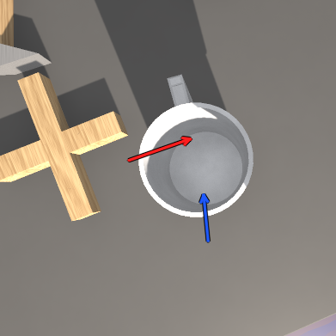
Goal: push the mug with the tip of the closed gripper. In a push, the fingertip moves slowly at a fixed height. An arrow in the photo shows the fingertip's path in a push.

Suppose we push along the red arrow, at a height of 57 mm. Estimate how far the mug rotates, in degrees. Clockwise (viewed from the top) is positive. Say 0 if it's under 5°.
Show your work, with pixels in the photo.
The push goes from (128, 160) to (190, 138).
In the photo, it goes mostly right.
The center of mass is at (201, 159).
The push's line passes above the center of mass.
Pushing right, above the center of mass, turns it clockwise.
Answer: 35
